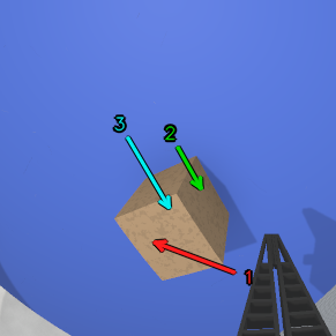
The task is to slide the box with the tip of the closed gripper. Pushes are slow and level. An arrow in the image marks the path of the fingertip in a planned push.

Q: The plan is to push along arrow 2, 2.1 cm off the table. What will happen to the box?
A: It slides, and turns clockwise by about 25° (seen from above).
